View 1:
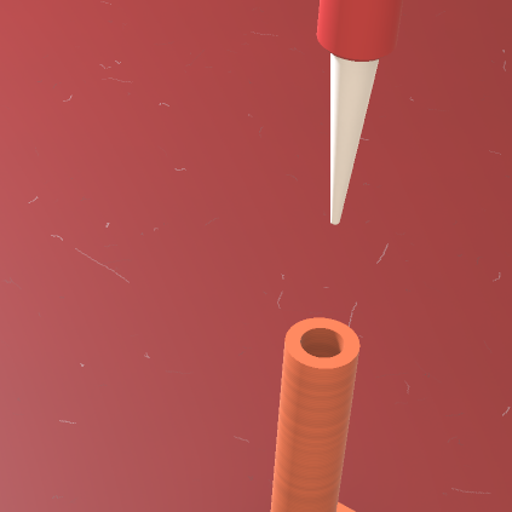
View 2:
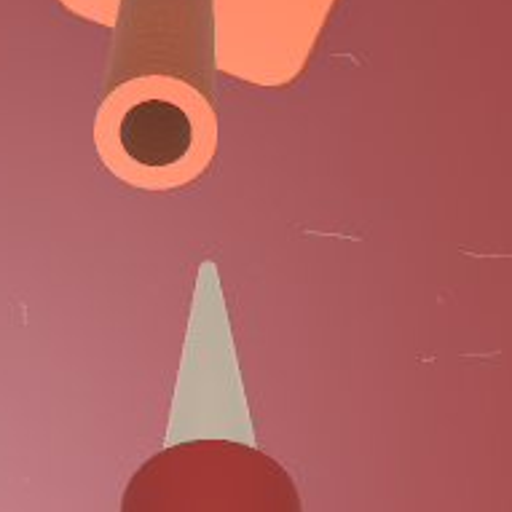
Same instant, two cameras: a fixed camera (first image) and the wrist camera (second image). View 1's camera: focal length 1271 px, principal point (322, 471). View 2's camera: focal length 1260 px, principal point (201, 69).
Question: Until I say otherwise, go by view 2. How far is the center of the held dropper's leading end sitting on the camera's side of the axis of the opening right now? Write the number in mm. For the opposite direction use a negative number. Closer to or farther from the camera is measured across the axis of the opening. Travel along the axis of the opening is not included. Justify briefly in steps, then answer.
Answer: View 2: tip at (207, 268), opening at (155, 133)
View 1: tip at (334, 221), opening at (322, 342)
Let g be the gap along the axis, d the offset away from view 2's camera, and s the offset to the right in view 2
s ≈ 7.3 mm
In view 2 it looks 14.9 mm out along the axis: 0.39 g + 0.92 d - 0.05 s = 14.9
In view 1 it looks 25.5 mm out along the axis: 0.74 g + 0.1 d - 0.66 s = 25.5
Solving: g = 41.1 mm, d = -0.8 mm
Answer: +0.8

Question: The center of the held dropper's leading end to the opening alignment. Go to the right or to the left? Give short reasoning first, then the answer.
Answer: Tip at (207, 268), opening at (155, 133)
Gap along the axis ≈ 41.0 mm
Pushed straight in, it lands at (206, 129)
Its miss has a component of 50.5 px to the right
Scale that way ≈ 6.91 px/mm
Offset = 50.5 / 6.91 = 7.3 mm
Answer: Left

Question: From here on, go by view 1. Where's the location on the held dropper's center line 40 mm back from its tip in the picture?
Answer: (355, 48)

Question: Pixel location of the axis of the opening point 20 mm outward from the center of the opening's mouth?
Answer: (329, 277)

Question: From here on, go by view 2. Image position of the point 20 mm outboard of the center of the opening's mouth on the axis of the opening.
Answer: (150, 193)

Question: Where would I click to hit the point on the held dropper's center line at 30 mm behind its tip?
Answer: (209, 427)

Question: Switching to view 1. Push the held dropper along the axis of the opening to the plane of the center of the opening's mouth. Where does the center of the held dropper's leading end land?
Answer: (319, 363)
